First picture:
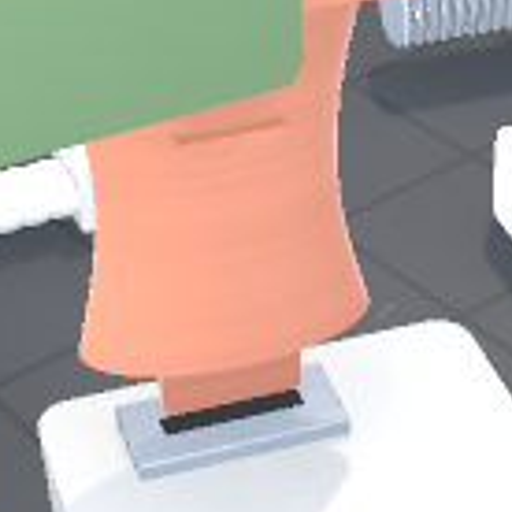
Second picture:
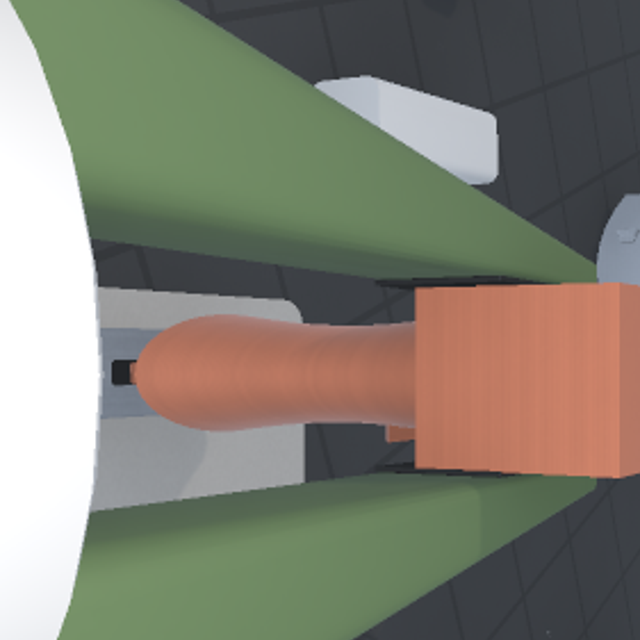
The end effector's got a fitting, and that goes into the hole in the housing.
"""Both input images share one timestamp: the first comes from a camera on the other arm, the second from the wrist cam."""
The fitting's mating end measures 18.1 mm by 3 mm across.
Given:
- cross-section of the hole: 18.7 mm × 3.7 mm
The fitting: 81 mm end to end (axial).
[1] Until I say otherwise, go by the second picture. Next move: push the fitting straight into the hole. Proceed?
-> Yes. It's lined up and straight, so guide it straight in.
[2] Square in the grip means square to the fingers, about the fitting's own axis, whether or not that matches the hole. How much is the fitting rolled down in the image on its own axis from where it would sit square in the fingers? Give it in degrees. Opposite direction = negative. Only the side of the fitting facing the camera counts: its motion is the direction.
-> 1
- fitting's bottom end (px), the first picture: [231, 395]
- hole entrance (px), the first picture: [231, 411]
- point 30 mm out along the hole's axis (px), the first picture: [217, 211]
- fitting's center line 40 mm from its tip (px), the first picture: [211, 114]
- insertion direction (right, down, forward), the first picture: [0.02, 0.69, 0.72]
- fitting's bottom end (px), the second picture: [175, 372]
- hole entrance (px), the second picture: [161, 372]
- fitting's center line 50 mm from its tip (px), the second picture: [464, 375]
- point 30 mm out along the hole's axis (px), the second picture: [323, 372]
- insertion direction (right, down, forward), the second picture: [-0.92, -0.01, 0.40]
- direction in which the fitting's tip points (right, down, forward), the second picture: [-0.92, -0.01, 0.40]
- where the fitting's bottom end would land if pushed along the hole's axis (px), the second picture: [161, 372]
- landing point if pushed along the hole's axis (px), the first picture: [232, 411]
